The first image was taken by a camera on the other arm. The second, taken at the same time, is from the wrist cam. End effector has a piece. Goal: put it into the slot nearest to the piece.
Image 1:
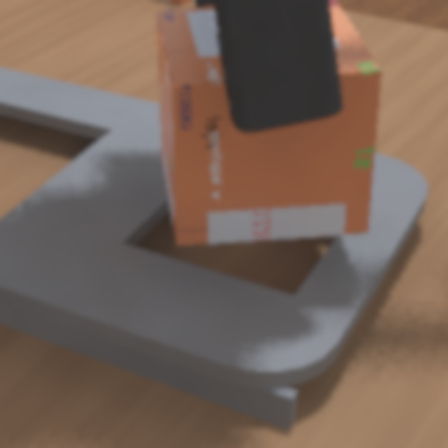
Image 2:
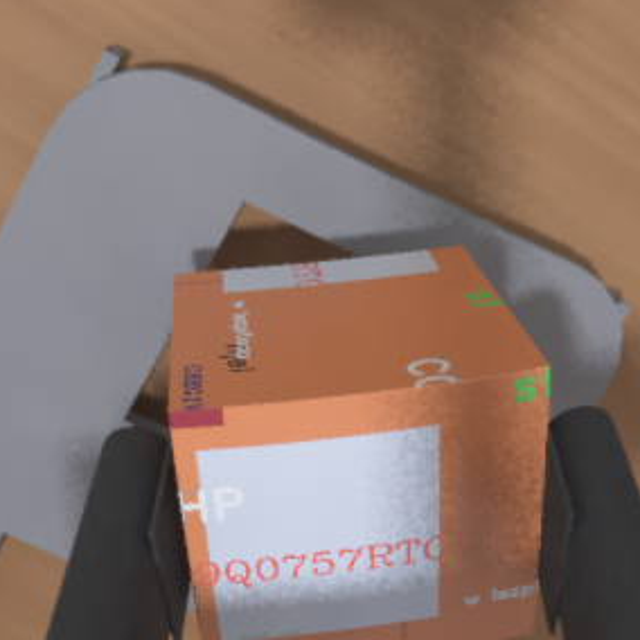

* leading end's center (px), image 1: (256, 191)
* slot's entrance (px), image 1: (242, 225)
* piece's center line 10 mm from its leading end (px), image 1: (257, 158)
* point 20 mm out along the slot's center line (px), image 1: (247, 160)
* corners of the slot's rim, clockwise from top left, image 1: (122, 243), (199, 167), (356, 208), (294, 295)
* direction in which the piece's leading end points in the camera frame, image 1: [0.07, 0.86, 0.50]
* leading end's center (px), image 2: (327, 386)
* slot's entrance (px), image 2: (301, 370)
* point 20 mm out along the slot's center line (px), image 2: (312, 421)
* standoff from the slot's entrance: 12 mm
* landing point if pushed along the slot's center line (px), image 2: (319, 356)
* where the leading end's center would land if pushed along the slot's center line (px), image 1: (253, 231)
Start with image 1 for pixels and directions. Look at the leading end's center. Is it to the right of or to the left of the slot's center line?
right
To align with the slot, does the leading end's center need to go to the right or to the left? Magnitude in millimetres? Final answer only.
left, 3 mm
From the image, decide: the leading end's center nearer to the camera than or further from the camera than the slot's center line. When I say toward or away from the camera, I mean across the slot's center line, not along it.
nearer
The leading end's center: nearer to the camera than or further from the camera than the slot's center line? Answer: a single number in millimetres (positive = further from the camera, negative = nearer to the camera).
-3
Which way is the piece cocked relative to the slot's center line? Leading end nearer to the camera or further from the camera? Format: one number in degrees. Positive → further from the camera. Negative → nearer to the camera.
1.4
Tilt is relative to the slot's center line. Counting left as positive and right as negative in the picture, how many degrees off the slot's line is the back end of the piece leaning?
2.8°
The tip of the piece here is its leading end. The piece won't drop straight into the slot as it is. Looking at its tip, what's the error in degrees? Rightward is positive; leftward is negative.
+2.8°
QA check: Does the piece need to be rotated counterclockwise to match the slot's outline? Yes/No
No
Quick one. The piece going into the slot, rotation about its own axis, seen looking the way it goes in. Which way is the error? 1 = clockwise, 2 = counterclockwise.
2
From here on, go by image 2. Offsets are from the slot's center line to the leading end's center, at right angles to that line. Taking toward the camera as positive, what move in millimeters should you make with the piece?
-2 mm
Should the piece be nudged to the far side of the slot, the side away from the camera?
Yes
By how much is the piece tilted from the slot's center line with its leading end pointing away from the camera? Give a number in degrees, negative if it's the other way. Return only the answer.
-3.1
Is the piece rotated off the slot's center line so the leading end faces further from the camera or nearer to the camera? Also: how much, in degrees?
nearer, 3.1°
